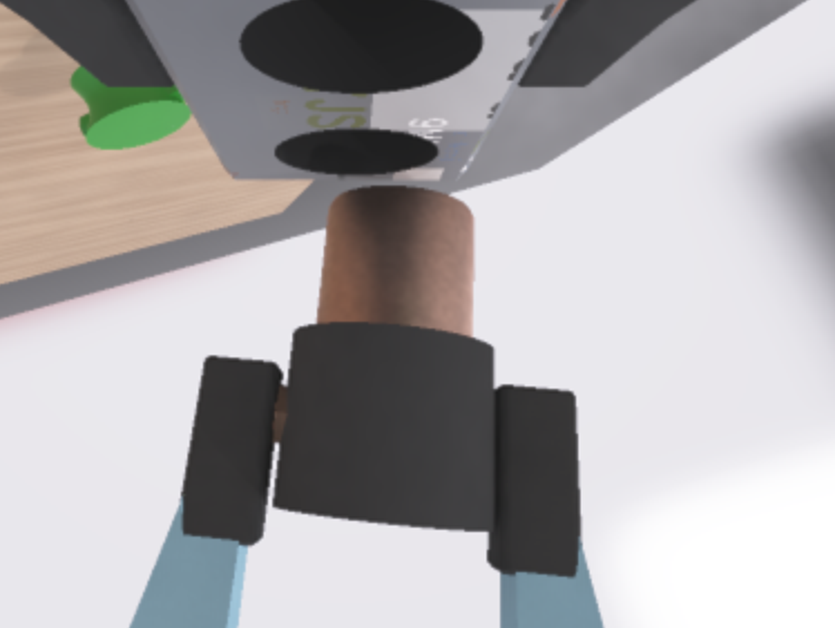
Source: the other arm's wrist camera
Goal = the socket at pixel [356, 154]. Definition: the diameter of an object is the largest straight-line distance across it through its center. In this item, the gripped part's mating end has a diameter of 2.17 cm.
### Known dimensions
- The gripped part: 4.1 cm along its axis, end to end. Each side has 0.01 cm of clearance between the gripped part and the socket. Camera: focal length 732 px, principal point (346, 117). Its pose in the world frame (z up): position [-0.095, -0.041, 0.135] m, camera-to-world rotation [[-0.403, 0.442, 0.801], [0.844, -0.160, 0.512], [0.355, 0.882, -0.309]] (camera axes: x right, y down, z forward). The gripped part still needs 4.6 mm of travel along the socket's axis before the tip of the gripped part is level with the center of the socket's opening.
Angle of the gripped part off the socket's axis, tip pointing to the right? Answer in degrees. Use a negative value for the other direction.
5

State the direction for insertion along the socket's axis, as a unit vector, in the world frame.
[-0.15, 0.32, -0.93]

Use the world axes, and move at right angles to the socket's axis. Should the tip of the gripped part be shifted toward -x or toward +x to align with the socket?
-x

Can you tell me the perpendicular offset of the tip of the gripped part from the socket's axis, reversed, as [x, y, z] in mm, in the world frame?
[-9.8, -11.8, -2.5]

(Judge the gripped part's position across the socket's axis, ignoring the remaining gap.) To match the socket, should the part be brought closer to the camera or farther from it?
Closer

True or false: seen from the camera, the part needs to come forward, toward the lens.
True

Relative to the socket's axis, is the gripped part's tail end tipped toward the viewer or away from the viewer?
toward

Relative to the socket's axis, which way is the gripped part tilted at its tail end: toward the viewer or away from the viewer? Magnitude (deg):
7 degrees toward

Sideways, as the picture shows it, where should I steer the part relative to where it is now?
Further left
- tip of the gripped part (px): (401, 210)
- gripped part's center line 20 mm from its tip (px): (392, 348)
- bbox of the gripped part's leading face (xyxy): [333, 185, 470, 231]
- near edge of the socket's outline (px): (353, 128)
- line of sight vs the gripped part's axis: 71 degrees
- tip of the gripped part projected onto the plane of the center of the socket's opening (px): (400, 180)
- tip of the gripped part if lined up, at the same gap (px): (356, 187)
